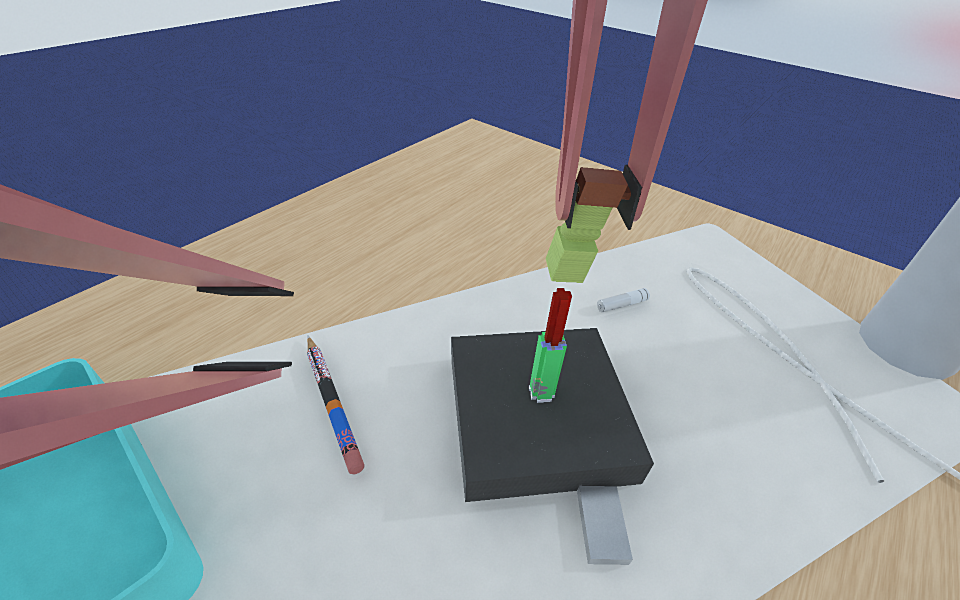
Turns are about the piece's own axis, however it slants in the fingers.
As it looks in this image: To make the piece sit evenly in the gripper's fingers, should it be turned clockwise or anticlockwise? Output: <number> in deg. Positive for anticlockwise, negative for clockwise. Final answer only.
-5
